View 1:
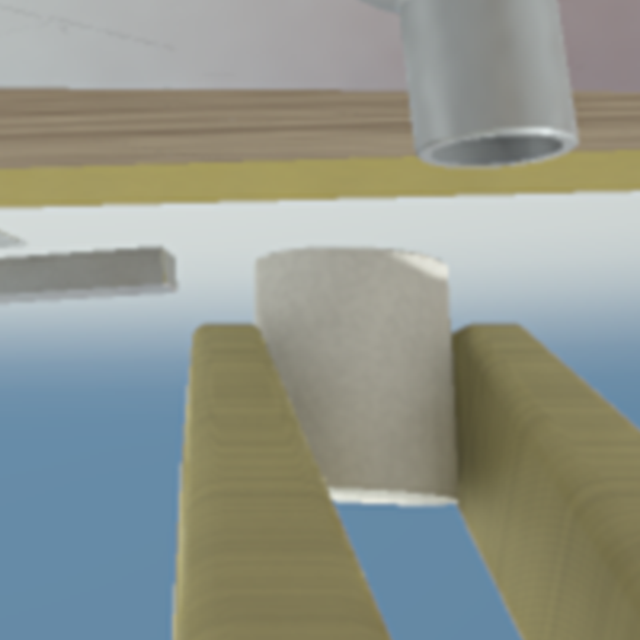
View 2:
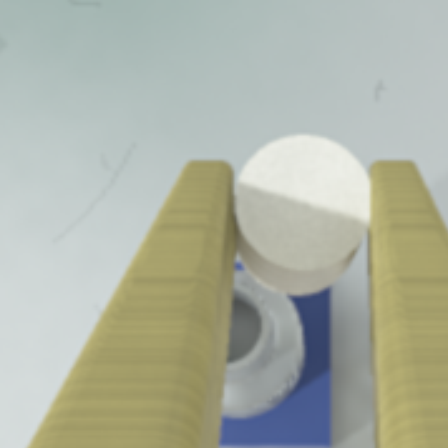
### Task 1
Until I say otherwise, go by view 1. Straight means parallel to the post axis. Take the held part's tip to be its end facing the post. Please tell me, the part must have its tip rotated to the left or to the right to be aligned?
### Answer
To the left.
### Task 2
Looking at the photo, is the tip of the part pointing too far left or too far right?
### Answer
It's pointing too far right.
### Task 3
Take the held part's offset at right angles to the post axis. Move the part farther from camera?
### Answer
No
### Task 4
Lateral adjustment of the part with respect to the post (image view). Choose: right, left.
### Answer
Right
